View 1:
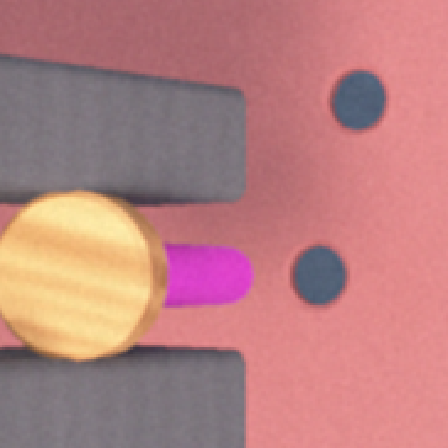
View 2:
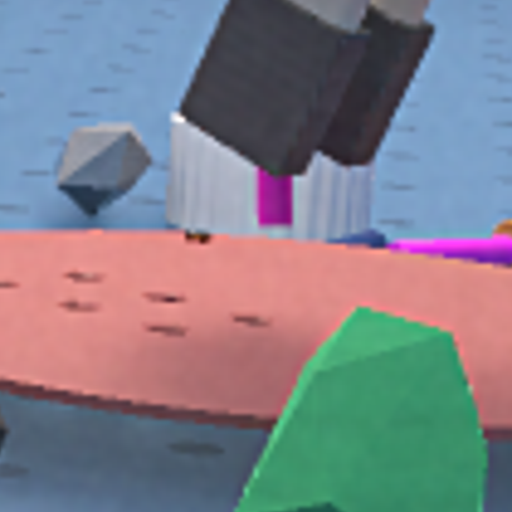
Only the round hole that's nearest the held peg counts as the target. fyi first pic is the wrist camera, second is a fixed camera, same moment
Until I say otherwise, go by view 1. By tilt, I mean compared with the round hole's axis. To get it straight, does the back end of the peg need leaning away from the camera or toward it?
Away from the camera

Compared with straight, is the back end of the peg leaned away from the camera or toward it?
Toward the camera

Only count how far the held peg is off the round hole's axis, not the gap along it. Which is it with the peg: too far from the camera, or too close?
Too far from the camera, 2.6 mm.
